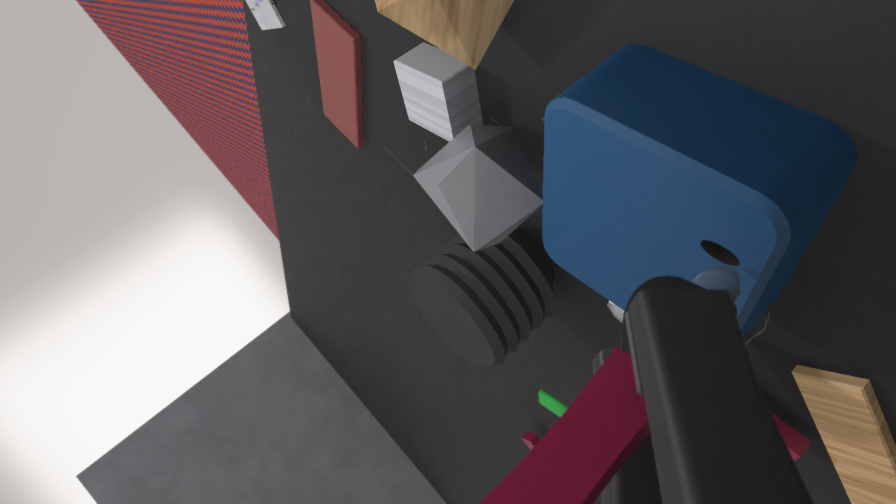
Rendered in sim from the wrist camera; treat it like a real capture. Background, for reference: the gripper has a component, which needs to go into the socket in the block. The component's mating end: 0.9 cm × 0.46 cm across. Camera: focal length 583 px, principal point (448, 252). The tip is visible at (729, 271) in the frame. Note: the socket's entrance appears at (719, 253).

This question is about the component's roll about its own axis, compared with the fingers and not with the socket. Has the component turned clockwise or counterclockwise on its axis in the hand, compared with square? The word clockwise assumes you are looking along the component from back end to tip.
counterclockwise
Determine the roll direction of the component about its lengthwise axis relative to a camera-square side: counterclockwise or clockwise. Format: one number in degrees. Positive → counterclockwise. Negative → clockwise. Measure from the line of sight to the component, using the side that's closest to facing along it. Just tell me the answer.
17
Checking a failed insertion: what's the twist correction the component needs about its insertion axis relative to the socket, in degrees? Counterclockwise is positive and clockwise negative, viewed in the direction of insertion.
-8°
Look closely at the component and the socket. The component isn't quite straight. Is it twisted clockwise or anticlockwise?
anticlockwise
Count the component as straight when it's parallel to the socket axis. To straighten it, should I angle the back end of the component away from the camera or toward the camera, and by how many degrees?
Away from the camera, 6 degrees
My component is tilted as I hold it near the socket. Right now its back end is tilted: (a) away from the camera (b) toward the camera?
b
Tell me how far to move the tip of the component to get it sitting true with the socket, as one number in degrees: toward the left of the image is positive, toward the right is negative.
-2°
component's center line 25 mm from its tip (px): (668, 346)
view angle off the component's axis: 46 degrees
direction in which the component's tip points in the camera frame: [0.69, -0.56, 0.45]
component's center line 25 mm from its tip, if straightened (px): (659, 348)
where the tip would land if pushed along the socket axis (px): (737, 262)
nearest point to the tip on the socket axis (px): (712, 261)
